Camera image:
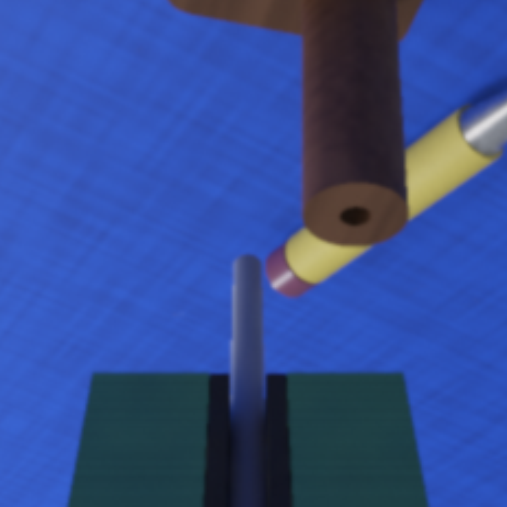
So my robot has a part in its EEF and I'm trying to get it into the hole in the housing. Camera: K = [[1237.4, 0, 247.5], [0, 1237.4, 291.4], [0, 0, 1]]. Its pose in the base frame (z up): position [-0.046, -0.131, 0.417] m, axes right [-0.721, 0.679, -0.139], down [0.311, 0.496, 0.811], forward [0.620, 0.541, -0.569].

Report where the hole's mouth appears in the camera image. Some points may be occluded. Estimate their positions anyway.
(355, 216)
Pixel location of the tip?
(247, 266)
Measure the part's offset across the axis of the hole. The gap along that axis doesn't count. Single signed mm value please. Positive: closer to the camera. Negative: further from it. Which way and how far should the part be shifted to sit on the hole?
-1.8
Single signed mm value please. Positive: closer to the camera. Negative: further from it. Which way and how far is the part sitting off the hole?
1.8
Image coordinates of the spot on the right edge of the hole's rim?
(371, 216)
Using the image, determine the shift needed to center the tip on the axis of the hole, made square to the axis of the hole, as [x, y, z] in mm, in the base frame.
[-10.2, 11.2, -1.8]
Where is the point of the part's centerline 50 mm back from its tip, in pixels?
(247, 505)
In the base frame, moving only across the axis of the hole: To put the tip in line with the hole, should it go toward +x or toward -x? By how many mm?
-x, 10.2 mm
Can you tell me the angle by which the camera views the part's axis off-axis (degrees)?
30°
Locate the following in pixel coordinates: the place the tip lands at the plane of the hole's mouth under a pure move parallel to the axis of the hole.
(249, 209)
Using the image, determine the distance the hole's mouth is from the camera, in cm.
17.9 cm
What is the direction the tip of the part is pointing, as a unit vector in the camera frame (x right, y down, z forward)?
[0.00, -0.52, 0.86]
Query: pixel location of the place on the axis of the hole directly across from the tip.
(357, 273)
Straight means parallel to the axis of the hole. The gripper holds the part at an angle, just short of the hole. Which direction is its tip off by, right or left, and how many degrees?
Left, 2 degrees
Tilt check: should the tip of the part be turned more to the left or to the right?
right
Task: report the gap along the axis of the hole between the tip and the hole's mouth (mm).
9.9 mm
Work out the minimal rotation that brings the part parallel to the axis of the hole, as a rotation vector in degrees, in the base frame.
[-18, 18, -3]
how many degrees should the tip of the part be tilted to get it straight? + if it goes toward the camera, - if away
+25°
